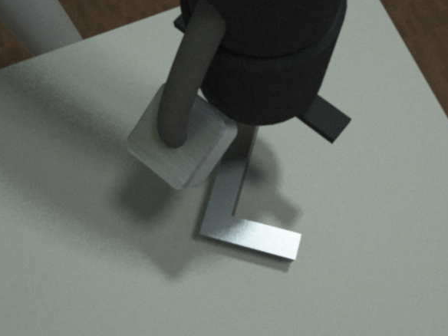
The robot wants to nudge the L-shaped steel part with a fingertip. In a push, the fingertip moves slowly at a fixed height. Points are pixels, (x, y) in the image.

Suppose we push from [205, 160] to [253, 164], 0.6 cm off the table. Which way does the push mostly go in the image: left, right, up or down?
right

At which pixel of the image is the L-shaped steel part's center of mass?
[241, 194]

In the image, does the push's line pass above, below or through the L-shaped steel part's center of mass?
Above it

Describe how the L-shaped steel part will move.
It slides, and turns clockwise by about 30° (seen from above).
